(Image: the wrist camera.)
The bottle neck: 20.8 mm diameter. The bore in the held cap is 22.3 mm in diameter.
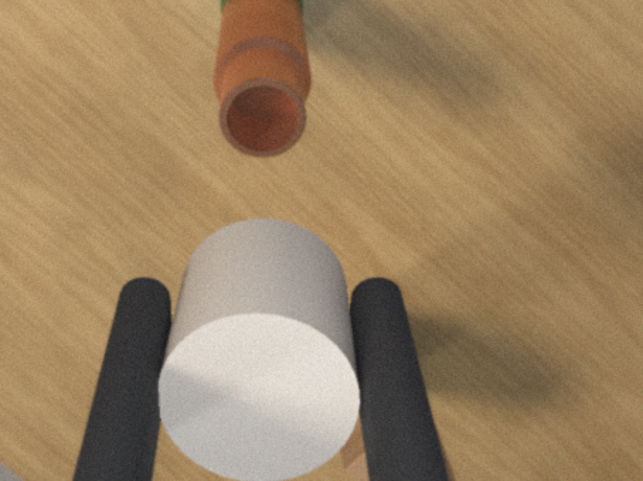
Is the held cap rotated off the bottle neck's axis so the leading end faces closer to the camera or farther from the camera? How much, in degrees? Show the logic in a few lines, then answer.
If it were straight, the held cap would be seen about 35° from end-on
It's seen about 31° from end-on
Its back end leans 35 - 31 = 4° closer to the camera, so its leading end points farther from the camera
Answer: farther, 4 degrees
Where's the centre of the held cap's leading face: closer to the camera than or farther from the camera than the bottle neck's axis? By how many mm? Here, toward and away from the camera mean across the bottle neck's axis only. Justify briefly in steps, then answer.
Leading end at (264, 292), bottle neck at (262, 119)
Gap along the axis ≈ 73.9 mm
Pushed straight on, it lands at (262, 111)
Its miss has a component of 7.8 px closer to the camera
Scale that way ≈ 3.89 px/mm
Offset = 7.8 / 3.89 = 2.0 mm
Answer: closer, 2.0 mm
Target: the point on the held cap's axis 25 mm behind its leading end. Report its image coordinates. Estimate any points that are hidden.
(258, 391)
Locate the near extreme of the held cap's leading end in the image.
(263, 217)
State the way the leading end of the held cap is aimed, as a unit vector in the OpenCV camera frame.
[0.03, -0.34, 0.94]
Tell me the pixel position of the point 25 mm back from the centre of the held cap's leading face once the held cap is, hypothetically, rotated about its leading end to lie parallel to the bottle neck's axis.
(264, 401)
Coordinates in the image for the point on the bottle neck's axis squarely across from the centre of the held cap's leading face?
(263, 302)
